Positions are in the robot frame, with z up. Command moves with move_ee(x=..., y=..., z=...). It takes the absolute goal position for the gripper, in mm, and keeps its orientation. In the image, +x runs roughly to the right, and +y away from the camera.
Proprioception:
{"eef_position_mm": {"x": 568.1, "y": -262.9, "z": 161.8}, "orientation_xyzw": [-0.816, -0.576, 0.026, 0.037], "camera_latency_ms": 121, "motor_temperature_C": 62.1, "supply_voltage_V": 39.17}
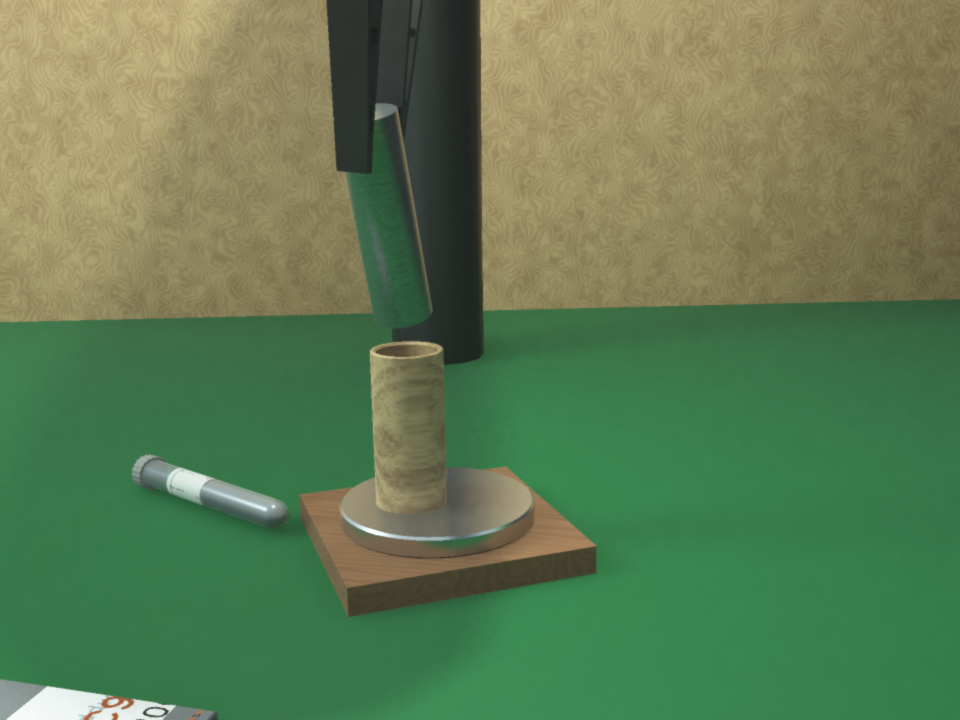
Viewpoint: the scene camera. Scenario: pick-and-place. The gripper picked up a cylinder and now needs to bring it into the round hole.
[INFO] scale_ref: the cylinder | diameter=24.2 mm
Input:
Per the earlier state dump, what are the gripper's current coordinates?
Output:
{"x": 568.1, "y": -262.9, "z": 161.8}
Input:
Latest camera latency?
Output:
121 ms
